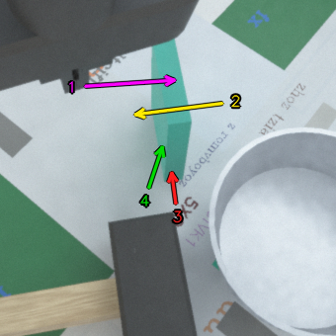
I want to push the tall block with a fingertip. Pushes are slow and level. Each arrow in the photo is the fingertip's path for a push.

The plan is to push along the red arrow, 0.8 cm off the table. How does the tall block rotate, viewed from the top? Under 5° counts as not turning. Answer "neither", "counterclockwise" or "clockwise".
neither
